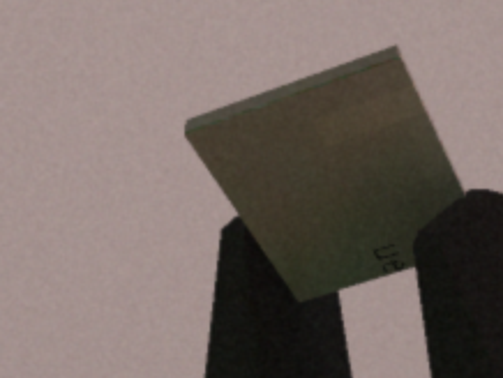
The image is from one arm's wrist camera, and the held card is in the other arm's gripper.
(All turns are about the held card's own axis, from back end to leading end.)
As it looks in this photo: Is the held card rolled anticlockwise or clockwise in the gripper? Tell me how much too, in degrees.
27° anticlockwise
